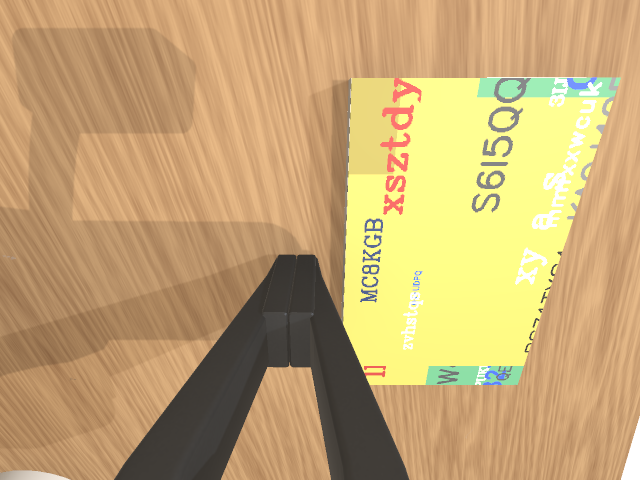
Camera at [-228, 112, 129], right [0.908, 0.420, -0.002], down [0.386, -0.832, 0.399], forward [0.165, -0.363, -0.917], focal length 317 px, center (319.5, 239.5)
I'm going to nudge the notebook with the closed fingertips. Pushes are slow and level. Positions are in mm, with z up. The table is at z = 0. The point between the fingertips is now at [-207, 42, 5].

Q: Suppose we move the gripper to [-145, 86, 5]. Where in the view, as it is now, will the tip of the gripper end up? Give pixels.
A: [468, 248]

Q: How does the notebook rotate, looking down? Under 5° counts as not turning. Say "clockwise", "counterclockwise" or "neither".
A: neither
